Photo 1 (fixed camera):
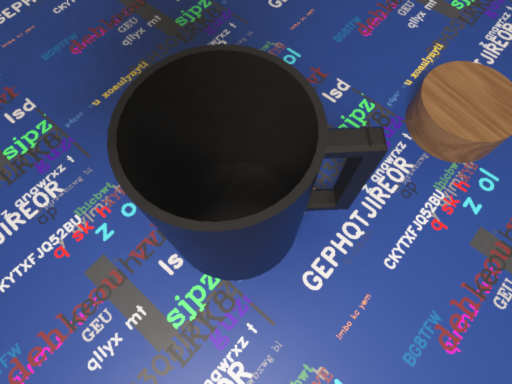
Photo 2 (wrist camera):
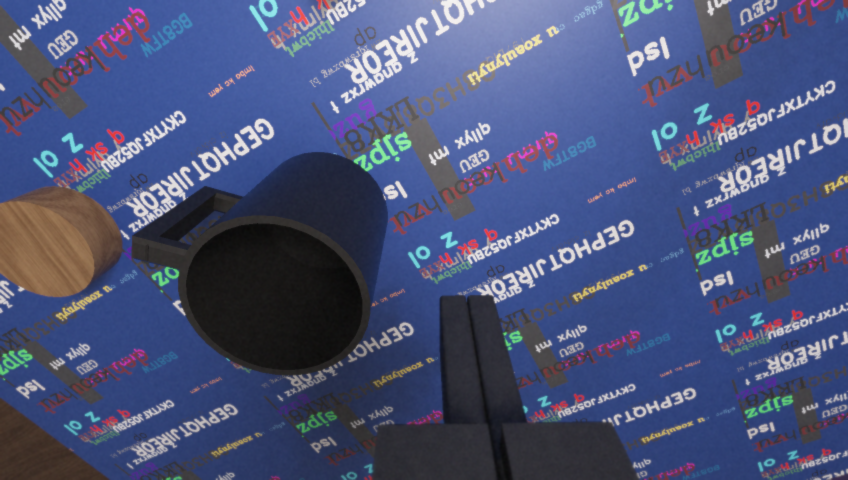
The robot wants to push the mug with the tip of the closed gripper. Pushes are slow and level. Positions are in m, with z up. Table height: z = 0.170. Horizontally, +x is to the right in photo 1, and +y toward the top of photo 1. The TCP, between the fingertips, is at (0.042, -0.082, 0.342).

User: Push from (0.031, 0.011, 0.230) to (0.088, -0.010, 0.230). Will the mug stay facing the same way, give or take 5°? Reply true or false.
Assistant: true
